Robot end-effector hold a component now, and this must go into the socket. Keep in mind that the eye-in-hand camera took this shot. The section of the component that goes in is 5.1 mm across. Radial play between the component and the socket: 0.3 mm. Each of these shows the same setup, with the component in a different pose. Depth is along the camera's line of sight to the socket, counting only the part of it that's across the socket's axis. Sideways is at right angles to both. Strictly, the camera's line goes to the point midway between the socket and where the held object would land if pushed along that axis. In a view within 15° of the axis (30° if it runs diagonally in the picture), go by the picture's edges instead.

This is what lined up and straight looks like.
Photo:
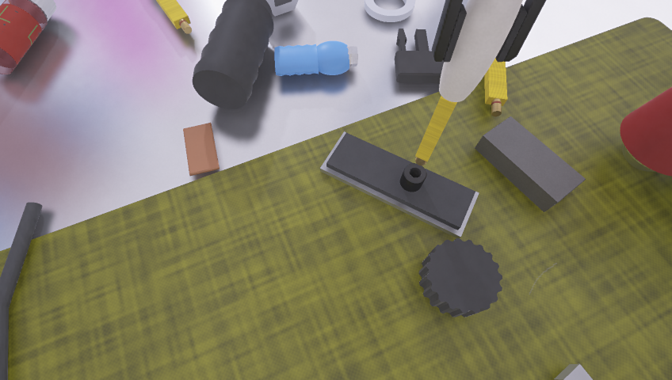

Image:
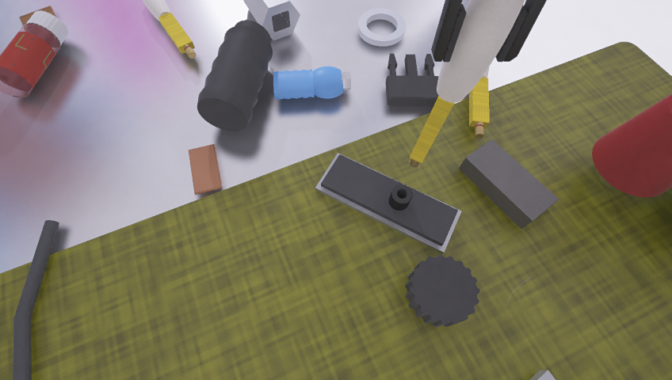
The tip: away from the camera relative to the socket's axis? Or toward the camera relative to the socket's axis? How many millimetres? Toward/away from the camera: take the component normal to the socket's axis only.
away, 1.2 mm
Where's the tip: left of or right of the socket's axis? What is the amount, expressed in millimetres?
left, 0.6 mm
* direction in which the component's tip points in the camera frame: [-0.05, 0.45, 0.89]
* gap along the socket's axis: 28.8 mm

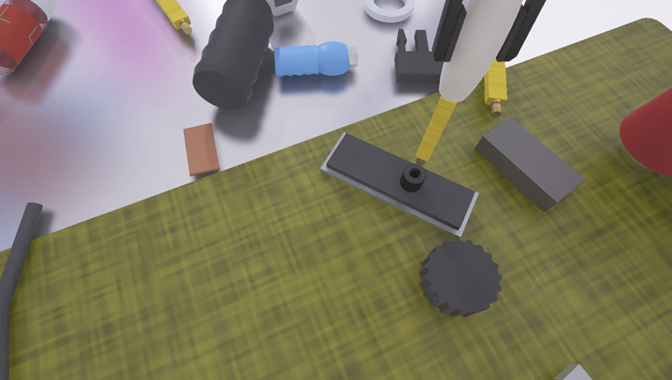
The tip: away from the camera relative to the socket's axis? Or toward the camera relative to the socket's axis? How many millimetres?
0.0 mm
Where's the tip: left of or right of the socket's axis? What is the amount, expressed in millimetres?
0.0 mm
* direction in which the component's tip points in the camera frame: [0.00, 0.44, 0.90]
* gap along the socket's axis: 11.0 mm

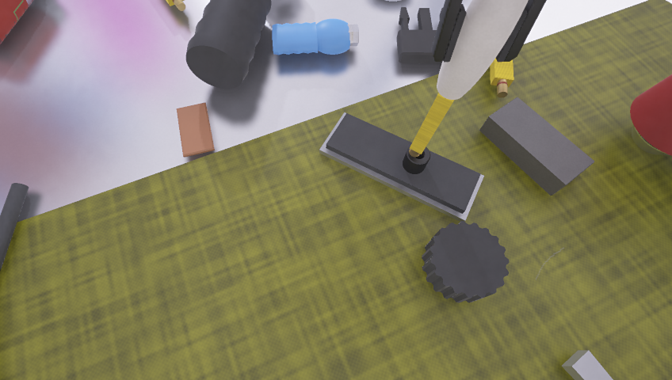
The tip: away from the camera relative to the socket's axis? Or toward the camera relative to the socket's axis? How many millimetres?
toward, 1.1 mm
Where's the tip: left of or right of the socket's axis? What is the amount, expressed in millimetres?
left, 2.1 mm
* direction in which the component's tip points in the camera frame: [-0.04, 0.37, 0.93]
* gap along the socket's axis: 1.3 mm

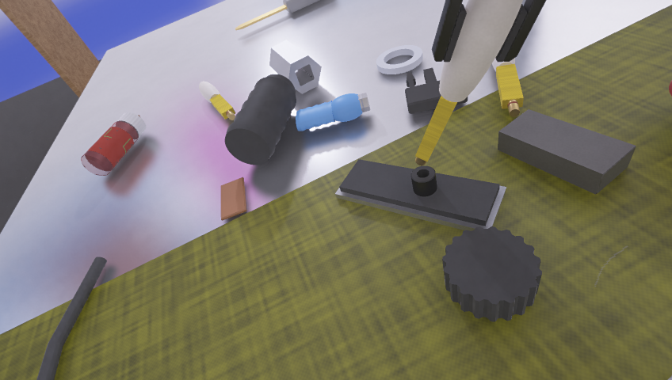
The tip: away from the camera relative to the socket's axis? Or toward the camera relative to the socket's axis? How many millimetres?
away, 2.4 mm
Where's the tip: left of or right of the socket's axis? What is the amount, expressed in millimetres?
left, 0.2 mm
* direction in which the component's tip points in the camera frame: [0.00, 0.44, 0.90]
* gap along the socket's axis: 5.6 mm

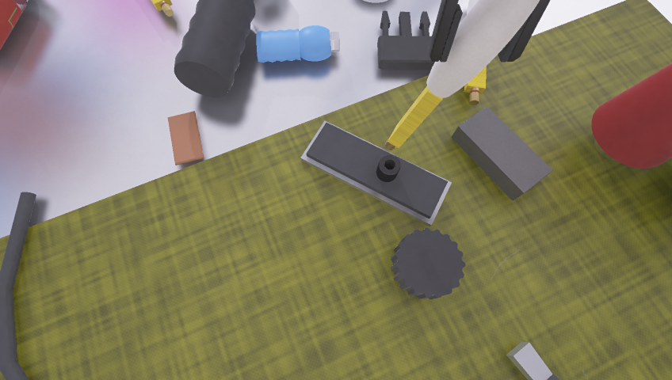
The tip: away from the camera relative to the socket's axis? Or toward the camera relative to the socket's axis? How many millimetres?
away, 0.4 mm
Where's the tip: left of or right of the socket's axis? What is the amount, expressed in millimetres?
left, 3.1 mm
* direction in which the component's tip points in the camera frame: [-0.20, 0.32, 0.93]
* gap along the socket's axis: 17.5 mm
